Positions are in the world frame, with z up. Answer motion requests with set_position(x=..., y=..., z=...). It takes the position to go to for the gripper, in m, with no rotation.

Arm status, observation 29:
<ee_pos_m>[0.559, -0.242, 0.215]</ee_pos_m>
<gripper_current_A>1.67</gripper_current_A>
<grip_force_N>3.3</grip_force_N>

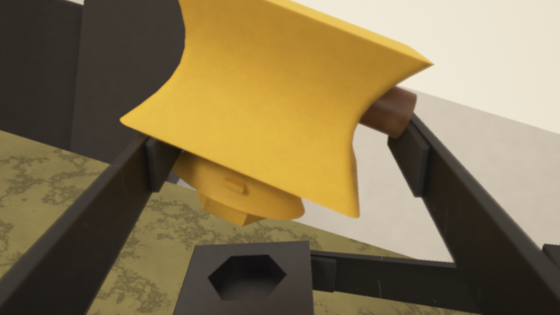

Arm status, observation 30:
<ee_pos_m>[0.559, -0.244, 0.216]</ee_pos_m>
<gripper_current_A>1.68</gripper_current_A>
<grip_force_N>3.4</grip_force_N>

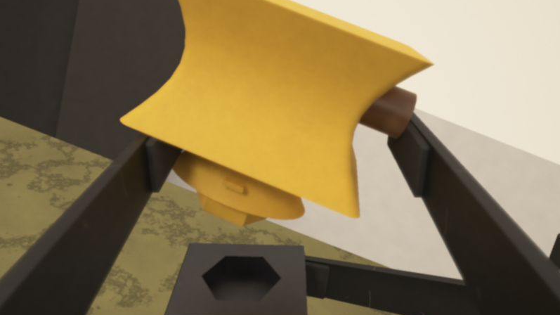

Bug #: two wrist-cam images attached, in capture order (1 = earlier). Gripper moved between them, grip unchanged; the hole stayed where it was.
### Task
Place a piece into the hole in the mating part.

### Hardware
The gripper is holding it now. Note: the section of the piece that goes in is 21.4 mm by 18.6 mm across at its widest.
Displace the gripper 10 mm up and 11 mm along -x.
set_position(x=0.548, y=-0.244, z=0.226)
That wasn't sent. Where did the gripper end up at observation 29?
[0.559, -0.242, 0.215]
